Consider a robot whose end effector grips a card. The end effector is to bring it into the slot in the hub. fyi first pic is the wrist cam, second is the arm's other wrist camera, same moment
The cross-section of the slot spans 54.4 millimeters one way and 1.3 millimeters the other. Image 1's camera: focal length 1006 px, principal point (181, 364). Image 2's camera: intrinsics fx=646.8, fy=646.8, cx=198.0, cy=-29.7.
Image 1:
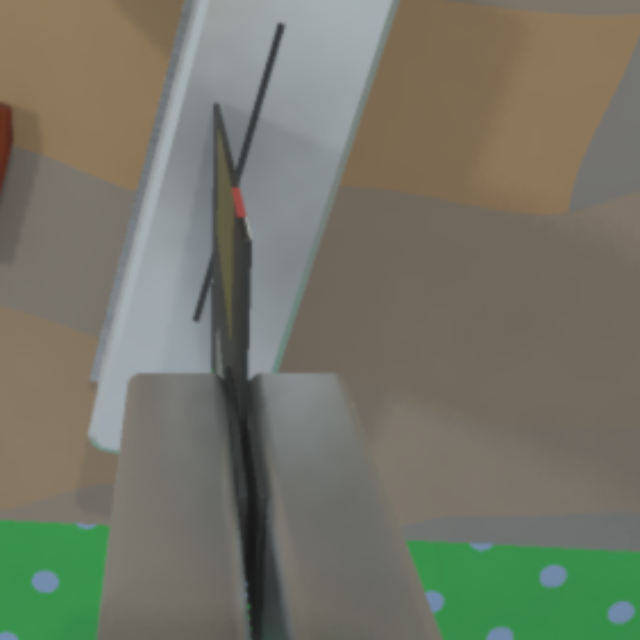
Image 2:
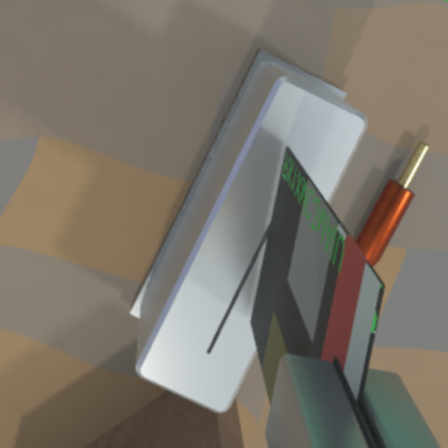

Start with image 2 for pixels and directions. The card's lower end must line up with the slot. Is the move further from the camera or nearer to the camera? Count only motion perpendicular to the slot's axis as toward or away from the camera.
Further
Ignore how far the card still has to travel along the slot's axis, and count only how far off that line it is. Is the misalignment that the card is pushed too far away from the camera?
No
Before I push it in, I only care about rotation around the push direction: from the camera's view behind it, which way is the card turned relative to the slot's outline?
Counterclockwise
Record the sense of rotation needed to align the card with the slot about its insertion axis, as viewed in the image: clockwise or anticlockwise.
clockwise
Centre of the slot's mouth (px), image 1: (236, 181)
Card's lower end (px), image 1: (214, 256)
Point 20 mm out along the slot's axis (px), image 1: (242, 208)
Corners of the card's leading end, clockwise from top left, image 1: (213, 110), (218, 110), (215, 387), (210, 387)
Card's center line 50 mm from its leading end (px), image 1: (225, 363)
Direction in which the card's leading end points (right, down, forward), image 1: [0.00, -0.38, 0.92]
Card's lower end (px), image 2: (269, 234)
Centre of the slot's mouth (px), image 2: (247, 272)
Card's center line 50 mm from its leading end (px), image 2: (305, 325)
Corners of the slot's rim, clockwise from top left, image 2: (284, 193), (287, 195), (211, 351), (207, 349)
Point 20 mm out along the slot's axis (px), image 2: (257, 306)
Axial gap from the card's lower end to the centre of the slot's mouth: 1.8 mm
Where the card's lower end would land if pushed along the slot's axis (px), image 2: (268, 231)
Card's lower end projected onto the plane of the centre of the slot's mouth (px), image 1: (214, 253)
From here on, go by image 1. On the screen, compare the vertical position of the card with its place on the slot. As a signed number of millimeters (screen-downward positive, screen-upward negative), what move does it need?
-13.2 mm
